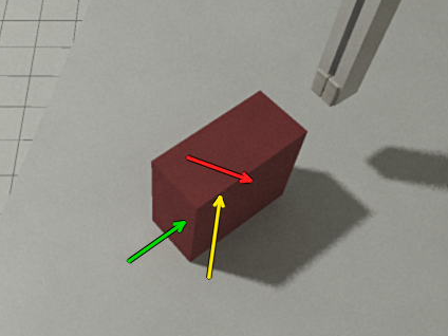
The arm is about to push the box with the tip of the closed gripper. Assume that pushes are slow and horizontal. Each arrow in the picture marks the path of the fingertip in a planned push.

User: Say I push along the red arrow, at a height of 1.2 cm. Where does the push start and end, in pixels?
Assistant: From (187, 157) to (250, 180)

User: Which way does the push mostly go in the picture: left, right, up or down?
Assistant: right

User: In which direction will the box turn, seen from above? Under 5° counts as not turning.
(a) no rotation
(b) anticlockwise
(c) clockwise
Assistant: c
